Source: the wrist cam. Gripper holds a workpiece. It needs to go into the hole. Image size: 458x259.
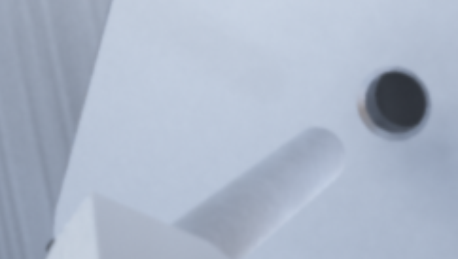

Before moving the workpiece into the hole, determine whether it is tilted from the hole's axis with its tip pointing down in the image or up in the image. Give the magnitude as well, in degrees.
Down, 0.9°
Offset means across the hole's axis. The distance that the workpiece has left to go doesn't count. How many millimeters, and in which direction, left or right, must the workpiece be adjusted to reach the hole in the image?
3 mm, right
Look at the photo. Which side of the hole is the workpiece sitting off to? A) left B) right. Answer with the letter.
A
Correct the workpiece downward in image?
No
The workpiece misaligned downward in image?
Yes
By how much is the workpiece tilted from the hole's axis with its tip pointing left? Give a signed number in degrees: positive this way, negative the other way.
4.4
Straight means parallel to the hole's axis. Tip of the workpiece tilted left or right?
Left
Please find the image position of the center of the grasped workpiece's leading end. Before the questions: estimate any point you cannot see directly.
(318, 154)
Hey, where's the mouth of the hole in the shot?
(393, 103)
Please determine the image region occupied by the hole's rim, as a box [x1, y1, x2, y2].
[362, 72, 424, 134]
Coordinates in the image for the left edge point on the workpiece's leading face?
(290, 152)
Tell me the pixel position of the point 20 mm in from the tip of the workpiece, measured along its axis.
(236, 219)
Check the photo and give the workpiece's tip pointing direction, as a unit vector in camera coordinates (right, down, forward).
[0.36, -0.13, 0.93]
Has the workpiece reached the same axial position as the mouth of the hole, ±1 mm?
No
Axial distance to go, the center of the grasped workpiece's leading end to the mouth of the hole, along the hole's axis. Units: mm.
10 mm
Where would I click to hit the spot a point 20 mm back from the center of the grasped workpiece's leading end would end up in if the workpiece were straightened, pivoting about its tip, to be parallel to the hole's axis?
(212, 221)
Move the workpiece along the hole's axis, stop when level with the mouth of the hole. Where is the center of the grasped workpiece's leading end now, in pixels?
(360, 127)
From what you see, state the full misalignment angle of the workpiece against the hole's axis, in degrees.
4.5°
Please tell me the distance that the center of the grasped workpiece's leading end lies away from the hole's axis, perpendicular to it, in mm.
3 mm
